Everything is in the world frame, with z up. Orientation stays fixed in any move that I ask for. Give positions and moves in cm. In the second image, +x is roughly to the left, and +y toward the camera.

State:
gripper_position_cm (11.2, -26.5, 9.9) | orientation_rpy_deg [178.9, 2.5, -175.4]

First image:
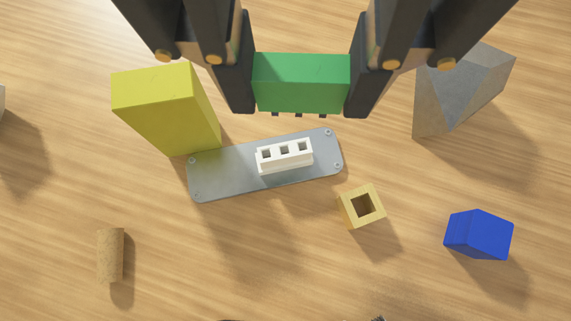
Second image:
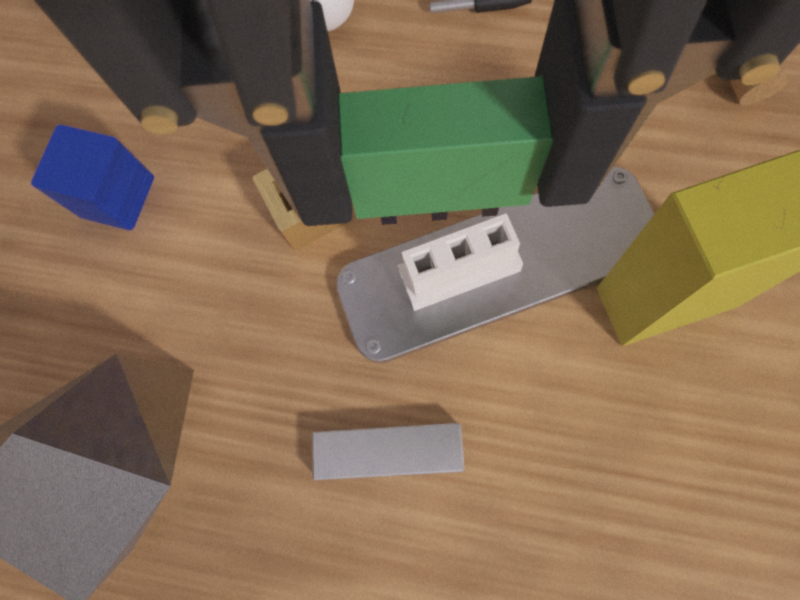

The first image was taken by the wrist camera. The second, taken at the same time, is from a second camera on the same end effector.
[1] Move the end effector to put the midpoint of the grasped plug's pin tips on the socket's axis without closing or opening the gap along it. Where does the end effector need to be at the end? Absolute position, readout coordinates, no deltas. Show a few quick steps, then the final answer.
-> Now at (11.2, -26.5, 9.9)
Move by (-0.6, -0.6, 0.0)
x: 11.2 - 0.6 = 10.6
y: -26.5 - 0.6 = -27.1
z: 9.9 + 0.0 = 9.9
Answer: (10.6, -27.1, 9.9)
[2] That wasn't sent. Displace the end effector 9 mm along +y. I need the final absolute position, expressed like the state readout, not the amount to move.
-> (11.2, -25.6, 9.9)
